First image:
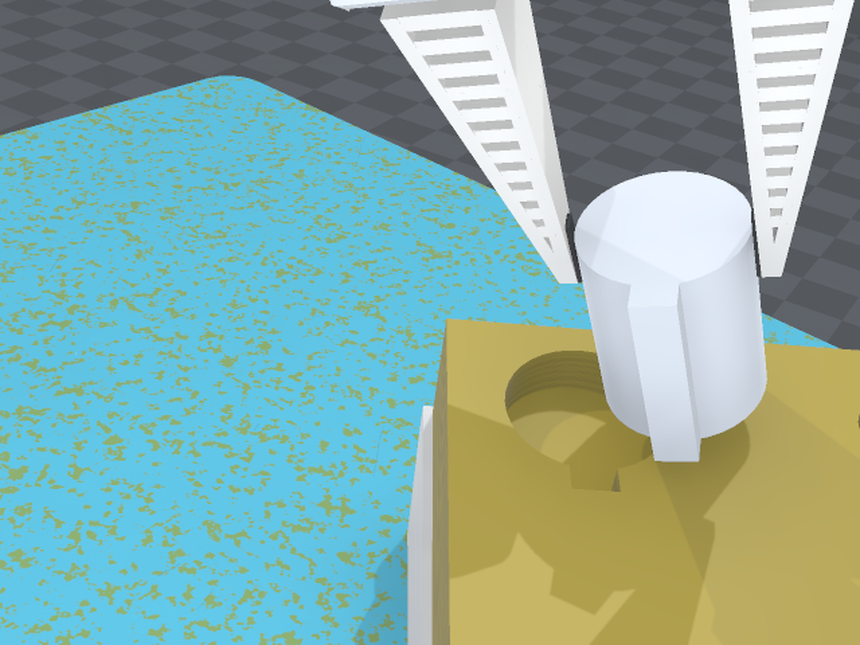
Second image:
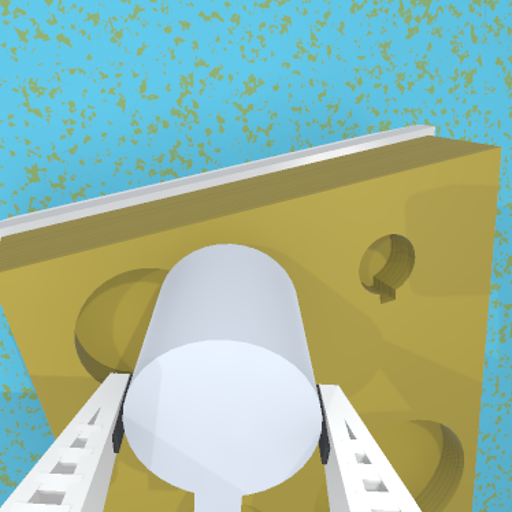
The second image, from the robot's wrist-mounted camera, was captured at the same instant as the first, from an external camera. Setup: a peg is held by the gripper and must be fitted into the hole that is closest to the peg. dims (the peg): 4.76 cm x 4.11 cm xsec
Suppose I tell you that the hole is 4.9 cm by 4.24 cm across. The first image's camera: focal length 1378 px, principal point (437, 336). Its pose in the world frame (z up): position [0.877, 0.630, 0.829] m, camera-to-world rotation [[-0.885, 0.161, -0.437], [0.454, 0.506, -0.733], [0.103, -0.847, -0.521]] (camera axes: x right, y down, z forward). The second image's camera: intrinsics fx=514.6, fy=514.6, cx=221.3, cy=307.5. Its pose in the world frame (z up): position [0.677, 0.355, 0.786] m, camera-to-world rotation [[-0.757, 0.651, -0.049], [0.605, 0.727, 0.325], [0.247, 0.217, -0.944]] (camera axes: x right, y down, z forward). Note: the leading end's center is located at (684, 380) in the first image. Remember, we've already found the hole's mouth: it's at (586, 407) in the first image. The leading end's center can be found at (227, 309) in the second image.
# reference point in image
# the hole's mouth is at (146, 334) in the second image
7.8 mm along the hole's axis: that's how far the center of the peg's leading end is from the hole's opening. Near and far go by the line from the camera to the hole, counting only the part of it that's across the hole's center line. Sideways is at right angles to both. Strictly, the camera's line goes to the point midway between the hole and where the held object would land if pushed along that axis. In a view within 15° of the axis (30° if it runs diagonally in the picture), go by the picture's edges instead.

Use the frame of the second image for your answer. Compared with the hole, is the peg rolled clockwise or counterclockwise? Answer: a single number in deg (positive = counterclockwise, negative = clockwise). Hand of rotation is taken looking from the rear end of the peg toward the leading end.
-12
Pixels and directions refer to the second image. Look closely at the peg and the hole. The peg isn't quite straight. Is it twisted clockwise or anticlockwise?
clockwise
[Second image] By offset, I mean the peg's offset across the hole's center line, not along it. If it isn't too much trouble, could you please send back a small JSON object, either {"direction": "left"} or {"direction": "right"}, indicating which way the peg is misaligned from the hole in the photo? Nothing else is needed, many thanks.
{"direction": "right"}
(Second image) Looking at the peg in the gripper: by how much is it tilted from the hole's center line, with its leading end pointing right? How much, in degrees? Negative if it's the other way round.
18
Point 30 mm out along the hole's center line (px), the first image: (609, 321)
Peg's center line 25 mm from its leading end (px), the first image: (674, 309)
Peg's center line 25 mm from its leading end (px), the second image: (225, 355)
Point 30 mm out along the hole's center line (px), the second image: (165, 386)
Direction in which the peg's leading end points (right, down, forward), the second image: [0.03, -0.46, 0.89]
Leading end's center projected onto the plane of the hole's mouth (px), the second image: (220, 299)
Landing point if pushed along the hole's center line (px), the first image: (677, 401)
